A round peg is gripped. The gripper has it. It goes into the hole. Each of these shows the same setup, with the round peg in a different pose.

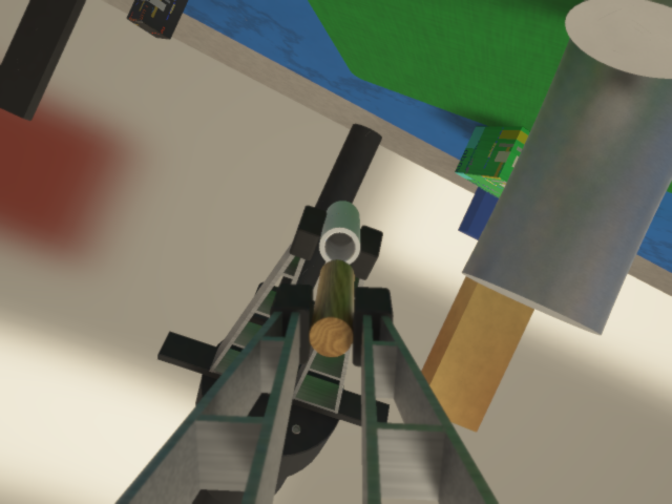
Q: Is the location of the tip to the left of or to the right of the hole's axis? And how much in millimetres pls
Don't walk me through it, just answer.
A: 0.0 mm

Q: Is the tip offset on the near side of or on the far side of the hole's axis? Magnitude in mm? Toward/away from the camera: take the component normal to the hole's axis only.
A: 0.0 mm
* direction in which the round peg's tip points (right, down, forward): [0.04, -0.32, 0.95]
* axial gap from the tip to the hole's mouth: 28.6 mm

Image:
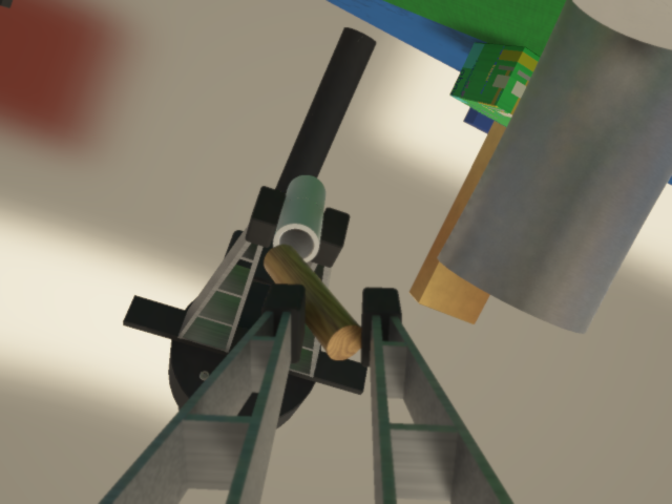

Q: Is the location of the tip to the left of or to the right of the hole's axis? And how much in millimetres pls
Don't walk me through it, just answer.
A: left, 3.7 mm
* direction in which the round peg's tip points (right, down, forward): [-0.46, -0.48, 0.75]
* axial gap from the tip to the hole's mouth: 10.0 mm

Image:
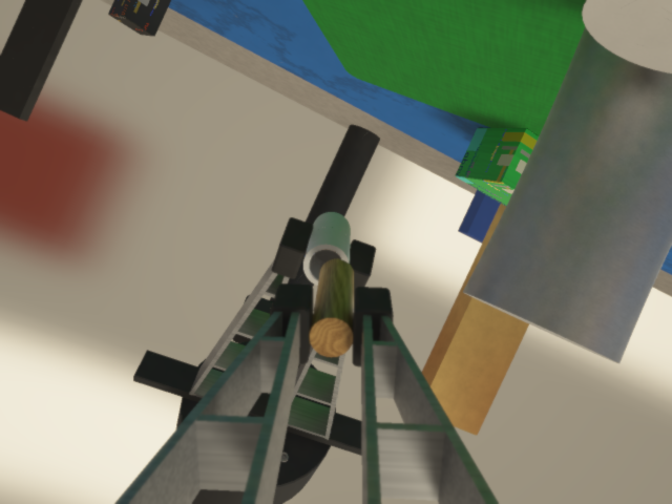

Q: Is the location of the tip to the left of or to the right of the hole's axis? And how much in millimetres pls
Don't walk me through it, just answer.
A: right, 3.7 mm

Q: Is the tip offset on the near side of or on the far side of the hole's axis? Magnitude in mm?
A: far side, 0.9 mm
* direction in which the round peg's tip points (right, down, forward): [0.03, -0.32, 0.95]
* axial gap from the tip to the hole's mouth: 4.2 mm

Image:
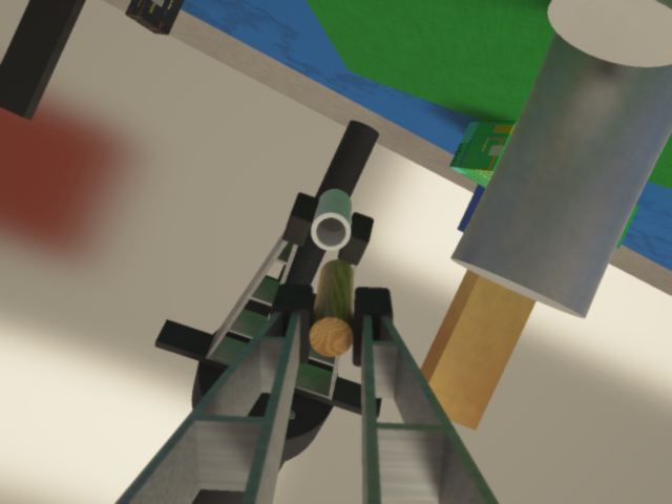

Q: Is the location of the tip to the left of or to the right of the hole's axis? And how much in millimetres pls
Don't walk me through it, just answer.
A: right, 3.9 mm

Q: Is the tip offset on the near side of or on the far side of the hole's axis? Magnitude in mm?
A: far side, 2.9 mm
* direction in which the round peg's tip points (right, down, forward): [0.04, -0.32, 0.95]
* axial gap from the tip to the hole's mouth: 36.3 mm

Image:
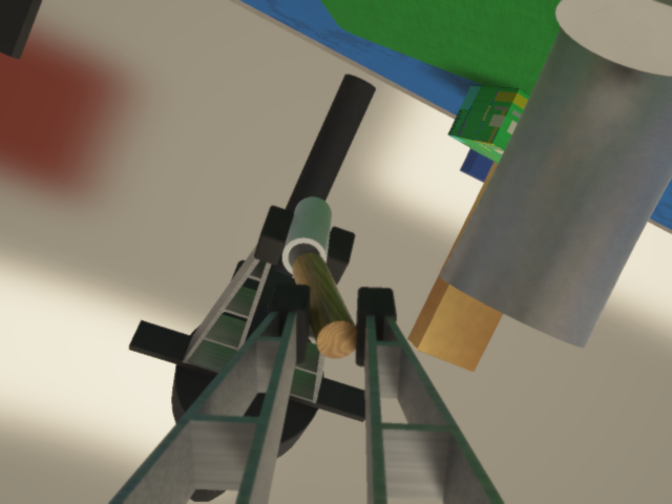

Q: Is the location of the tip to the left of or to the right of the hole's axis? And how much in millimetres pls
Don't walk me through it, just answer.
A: right, 2.2 mm

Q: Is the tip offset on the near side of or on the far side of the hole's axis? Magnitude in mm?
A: near side, 2.6 mm
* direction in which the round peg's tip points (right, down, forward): [-0.21, -0.39, 0.90]
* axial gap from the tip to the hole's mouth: 12.0 mm

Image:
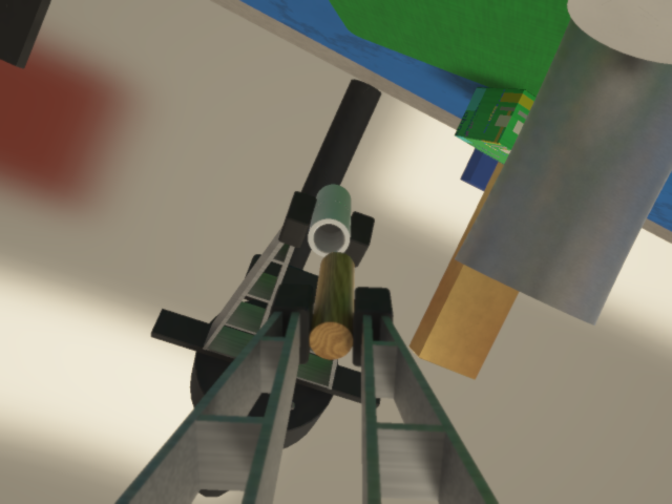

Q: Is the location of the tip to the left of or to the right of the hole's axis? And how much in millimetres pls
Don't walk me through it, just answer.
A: right, 3.8 mm

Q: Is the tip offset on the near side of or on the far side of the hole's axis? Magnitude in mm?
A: near side, 0.7 mm
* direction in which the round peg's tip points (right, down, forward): [0.04, -0.40, 0.92]
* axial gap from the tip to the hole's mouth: 24.2 mm

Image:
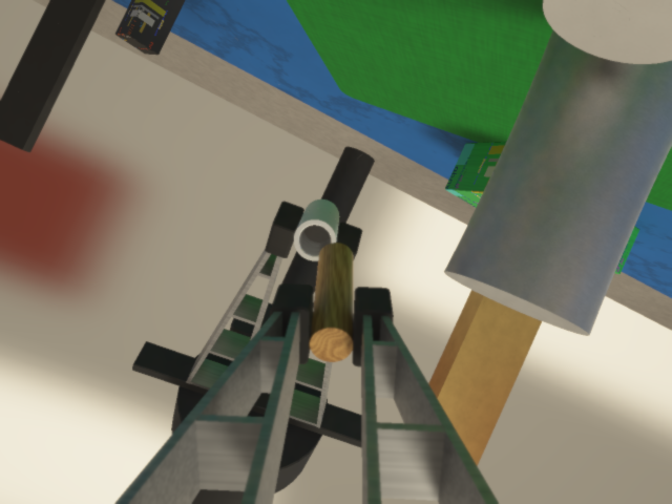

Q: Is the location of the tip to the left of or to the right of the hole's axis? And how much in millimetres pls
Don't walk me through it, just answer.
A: right, 8.0 mm

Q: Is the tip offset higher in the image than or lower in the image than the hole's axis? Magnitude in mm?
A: 0.0 mm
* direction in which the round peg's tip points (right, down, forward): [0.03, -0.50, 0.87]

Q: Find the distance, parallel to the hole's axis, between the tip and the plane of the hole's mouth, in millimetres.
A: Unclear from nearly end-on: roughly 10 to 31 mm. A look from the side would settle it.

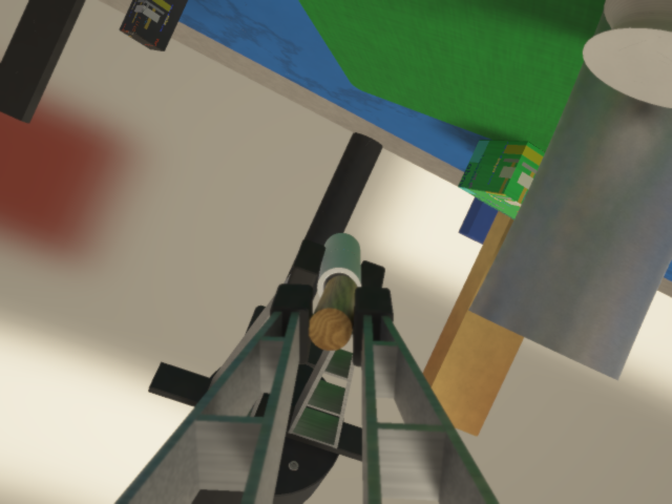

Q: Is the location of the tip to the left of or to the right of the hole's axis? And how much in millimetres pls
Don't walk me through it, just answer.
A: right, 1.0 mm

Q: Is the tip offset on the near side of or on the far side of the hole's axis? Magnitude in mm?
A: near side, 3.5 mm
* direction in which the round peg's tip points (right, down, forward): [0.08, -0.15, 0.99]
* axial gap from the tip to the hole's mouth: 11.7 mm
